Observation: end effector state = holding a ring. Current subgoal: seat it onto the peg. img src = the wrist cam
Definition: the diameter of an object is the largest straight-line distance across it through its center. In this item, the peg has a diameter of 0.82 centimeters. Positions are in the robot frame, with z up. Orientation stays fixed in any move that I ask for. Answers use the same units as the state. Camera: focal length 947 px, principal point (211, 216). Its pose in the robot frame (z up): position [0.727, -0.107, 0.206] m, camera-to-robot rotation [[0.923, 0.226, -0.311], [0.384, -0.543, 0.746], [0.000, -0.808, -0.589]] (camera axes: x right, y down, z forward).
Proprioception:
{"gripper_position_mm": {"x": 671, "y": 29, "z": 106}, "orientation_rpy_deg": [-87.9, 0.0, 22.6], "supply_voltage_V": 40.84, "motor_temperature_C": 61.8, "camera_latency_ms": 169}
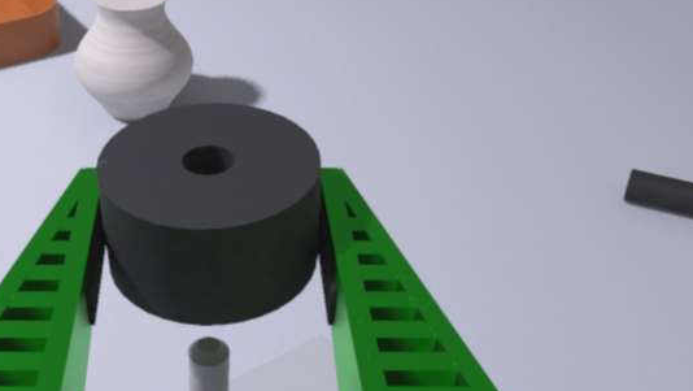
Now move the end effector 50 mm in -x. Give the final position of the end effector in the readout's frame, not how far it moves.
{"x": 621, "y": 29, "z": 106}
